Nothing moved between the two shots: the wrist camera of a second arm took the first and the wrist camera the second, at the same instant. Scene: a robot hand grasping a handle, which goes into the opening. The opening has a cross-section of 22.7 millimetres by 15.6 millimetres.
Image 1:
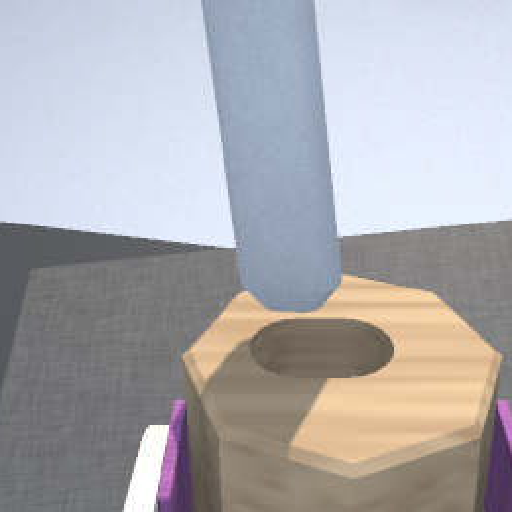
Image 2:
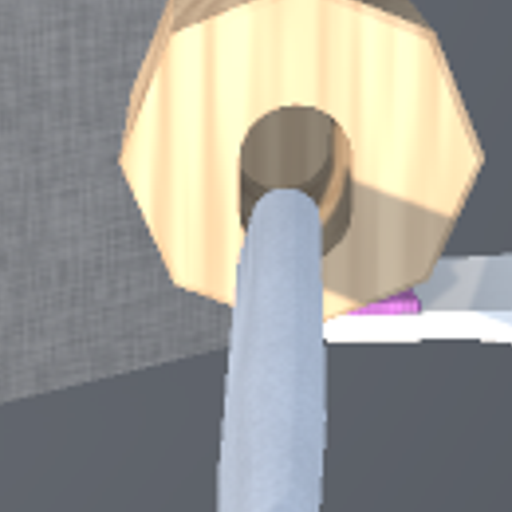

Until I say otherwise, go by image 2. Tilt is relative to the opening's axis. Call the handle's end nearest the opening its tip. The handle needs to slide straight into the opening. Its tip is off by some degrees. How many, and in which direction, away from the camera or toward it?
5 degrees, toward the camera.

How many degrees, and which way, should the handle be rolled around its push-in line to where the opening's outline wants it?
16° counterclockwise.

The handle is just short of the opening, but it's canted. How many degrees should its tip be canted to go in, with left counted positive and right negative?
+5°

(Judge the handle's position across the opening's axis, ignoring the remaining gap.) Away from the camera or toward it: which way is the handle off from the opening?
away

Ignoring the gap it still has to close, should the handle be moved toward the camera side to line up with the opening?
Yes

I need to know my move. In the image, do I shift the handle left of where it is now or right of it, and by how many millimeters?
Right of it, 3 mm

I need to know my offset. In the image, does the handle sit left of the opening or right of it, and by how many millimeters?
Left of it, 3 mm

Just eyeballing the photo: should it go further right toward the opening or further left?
It should go further right.
